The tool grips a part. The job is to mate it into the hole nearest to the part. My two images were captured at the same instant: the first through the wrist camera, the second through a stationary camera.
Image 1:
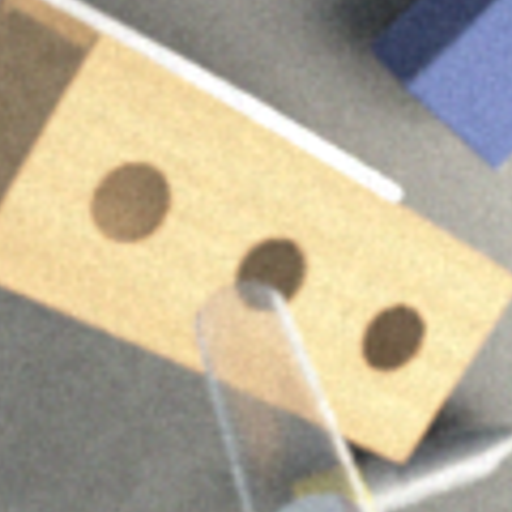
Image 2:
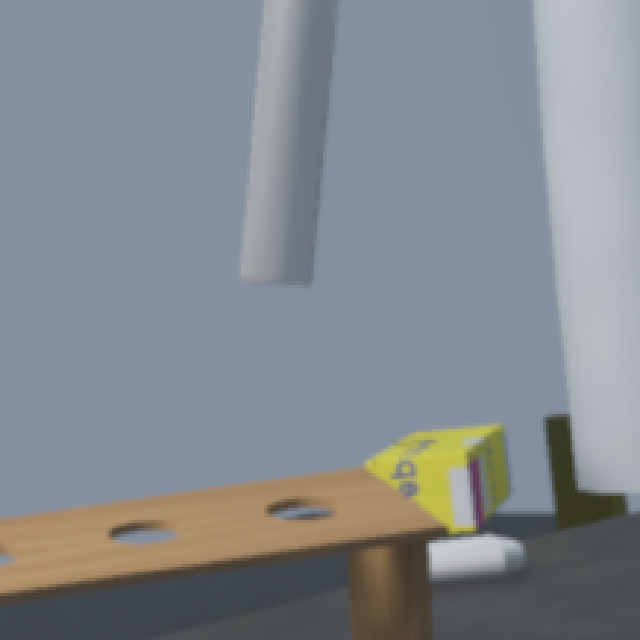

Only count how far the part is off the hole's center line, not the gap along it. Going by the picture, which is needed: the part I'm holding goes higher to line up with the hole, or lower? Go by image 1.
higher
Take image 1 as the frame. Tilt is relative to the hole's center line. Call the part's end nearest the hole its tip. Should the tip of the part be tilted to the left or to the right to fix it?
The tip should be tilted to the left.
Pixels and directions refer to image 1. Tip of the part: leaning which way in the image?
Right
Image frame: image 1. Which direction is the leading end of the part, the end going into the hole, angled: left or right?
right
